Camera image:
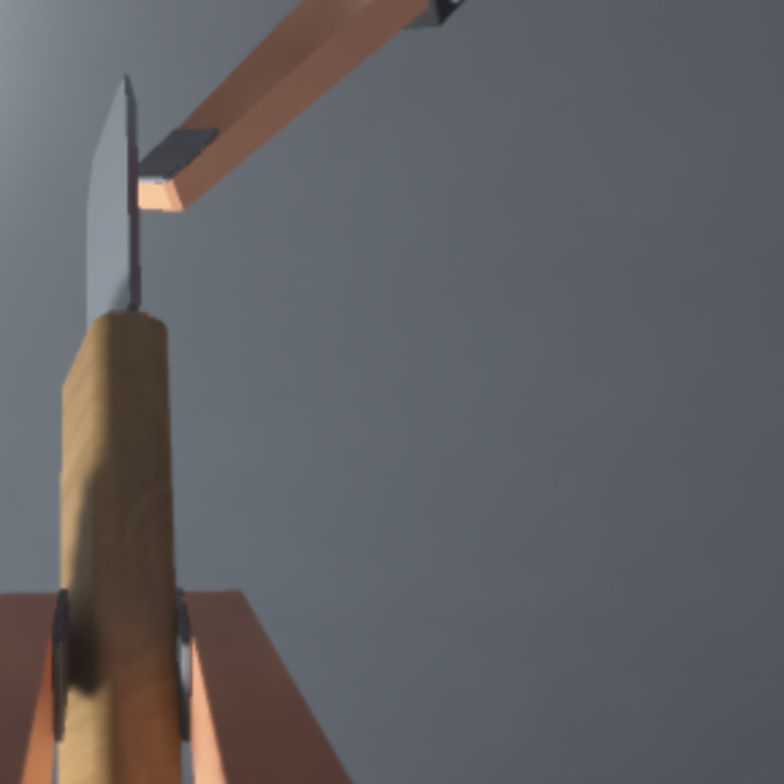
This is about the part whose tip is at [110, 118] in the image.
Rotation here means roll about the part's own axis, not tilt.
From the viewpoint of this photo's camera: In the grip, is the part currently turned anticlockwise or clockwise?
Clockwise
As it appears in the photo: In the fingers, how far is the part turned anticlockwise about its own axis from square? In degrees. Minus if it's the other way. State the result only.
-16
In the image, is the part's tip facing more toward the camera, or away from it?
Away
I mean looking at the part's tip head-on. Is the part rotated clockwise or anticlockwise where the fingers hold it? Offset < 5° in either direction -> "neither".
Anticlockwise
